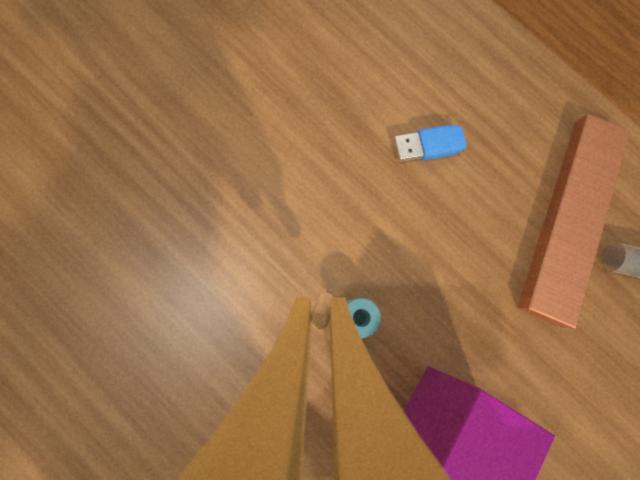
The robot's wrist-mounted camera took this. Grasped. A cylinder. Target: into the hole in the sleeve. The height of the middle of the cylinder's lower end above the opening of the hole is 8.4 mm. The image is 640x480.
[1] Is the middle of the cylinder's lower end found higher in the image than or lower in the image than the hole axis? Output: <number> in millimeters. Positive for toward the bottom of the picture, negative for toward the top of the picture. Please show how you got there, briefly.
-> Tip at (326, 300), hole at (361, 317)
Gap along the axis ≈ 8.4 mm
Pushed straight in, it lands at (324, 300)
Its miss has a component of 17.0 px toward the top of the picture
Scale that way ≈ 2.46 px/mm
Offset = 17.0 / 2.46 = 6.9 mm
=> -6.9
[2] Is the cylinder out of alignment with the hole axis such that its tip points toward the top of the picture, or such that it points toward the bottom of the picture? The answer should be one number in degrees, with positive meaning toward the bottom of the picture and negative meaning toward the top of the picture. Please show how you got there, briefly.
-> Tip at (326, 300)
20 mm back along its center line: (321, 312)
If it were straight, that would be at (330, 298)
The difference has a component of 13.9 px toward the bottom of the picture
At about 2.97 px/mm, that's 13.9 / 2.97 = 4.7 mm
Its tail end leans asin(4.7 / 20) = 14° that way, so its tip points toward the top of the picture
=> -14
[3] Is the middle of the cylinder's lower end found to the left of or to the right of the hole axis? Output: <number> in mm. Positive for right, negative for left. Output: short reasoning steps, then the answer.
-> Tip at (326, 300), hole at (361, 317)
Gap along the axis ≈ 8.4 mm
Pushed straight in, it lands at (324, 300)
Its miss has a component of 36.7 px left
Scale that way ≈ 2.41 px/mm
Offset = 36.7 / 2.41 = 15.2 mm
=> -15.2
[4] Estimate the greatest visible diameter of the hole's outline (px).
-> 18
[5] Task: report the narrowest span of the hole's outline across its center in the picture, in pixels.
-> 18
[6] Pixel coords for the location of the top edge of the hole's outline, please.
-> (361, 308)
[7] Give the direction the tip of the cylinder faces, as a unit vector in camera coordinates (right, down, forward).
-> [0.08, -0.06, 1.00]
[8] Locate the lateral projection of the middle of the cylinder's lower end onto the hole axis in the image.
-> (365, 318)
